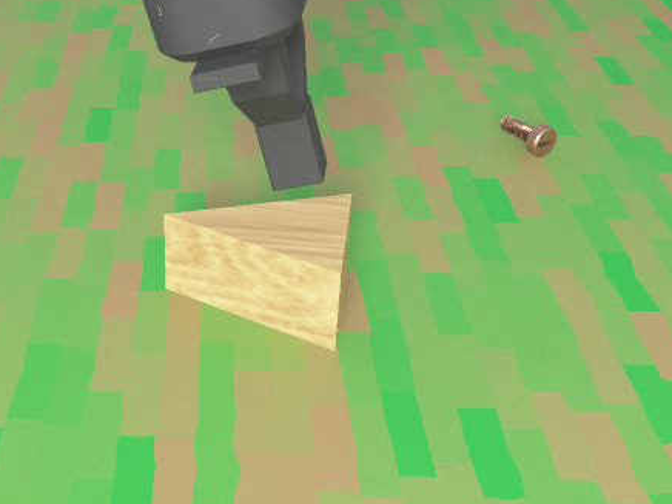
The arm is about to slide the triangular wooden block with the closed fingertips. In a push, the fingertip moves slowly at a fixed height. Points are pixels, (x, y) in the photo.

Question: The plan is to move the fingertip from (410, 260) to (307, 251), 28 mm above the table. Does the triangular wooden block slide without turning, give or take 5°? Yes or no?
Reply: Yes
